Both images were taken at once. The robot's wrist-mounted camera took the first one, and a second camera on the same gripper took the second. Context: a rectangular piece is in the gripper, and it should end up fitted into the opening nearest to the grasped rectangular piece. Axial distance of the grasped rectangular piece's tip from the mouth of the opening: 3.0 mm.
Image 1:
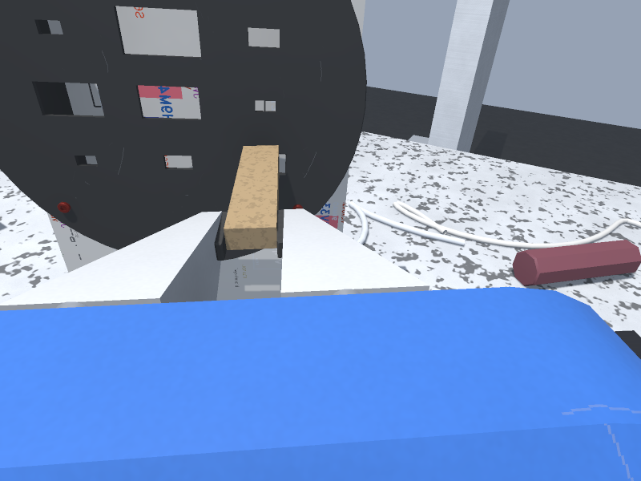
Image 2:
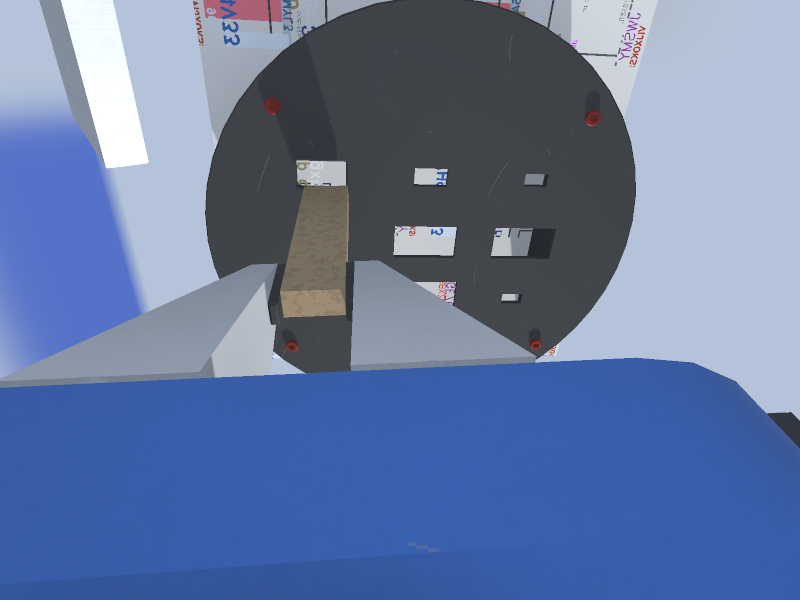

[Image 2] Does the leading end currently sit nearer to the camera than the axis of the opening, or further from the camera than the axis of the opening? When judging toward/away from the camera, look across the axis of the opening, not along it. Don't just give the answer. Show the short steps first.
Image 2: leading end at [326, 196], opening at [321, 174]
Image 1: leading end at [261, 153], opening at [266, 164]
Let g be the gap along the axis, d the offset away from image 2's camera, and s the offset to the right in image 2
s ≈ 2.4 mm
In image 2 it looks 5.8 mm out along the axis: 0.33 g + 0.94 d - 0.02 s = 5.8
In image 1 it looks -3.8 mm out along the axis: 0.38 g - 0.92 d - 0.05 s = -3.8
Solving: g = 2.9 mm, d = 5.2 mm
Final answer: Further

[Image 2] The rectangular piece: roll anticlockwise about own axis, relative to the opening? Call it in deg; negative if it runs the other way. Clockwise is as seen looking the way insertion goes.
+3
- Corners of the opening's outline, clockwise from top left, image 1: [246, 154], [285, 154], [285, 174], [247, 173]
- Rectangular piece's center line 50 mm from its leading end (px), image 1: [253, 220]
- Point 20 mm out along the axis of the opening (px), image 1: [264, 186]
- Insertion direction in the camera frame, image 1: [-0.08, -0.54, 0.84]
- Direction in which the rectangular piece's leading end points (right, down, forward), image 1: [-0.08, -0.54, 0.84]
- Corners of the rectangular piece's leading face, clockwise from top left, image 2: [304, 186], [347, 185], [348, 205], [306, 206]
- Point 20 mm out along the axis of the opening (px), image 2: [317, 199]
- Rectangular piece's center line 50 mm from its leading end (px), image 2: [316, 279]
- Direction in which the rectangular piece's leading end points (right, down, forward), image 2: [-0.08, -0.54, 0.84]
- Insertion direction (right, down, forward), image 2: [-0.08, -0.54, 0.84]
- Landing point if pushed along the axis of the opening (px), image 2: [327, 192]
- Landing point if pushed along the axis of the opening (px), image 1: [261, 150]
